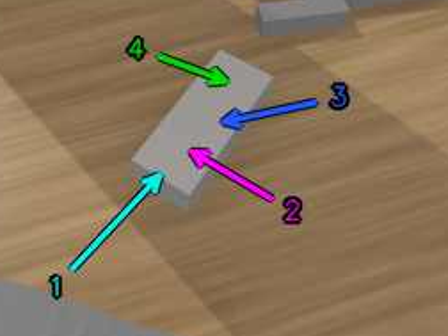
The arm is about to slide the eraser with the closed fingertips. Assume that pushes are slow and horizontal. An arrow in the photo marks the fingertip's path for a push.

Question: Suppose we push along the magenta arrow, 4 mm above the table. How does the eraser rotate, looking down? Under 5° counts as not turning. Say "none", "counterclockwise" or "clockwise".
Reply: clockwise
